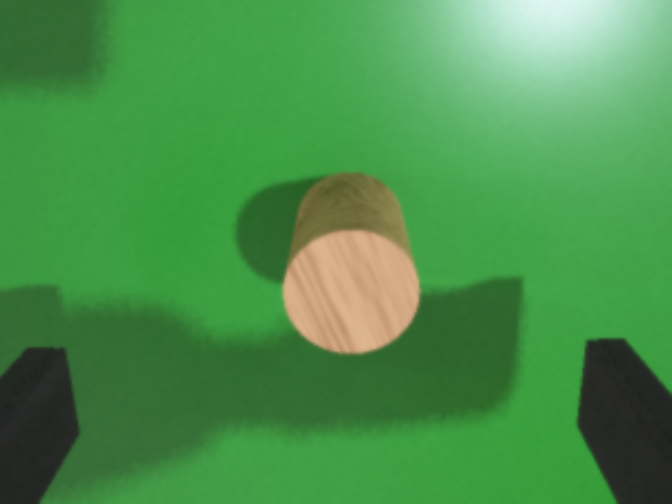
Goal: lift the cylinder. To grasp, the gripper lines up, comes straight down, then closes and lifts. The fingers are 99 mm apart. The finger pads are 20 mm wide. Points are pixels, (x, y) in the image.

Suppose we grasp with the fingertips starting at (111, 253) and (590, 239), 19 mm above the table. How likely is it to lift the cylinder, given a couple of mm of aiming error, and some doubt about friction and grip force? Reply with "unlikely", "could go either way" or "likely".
likely
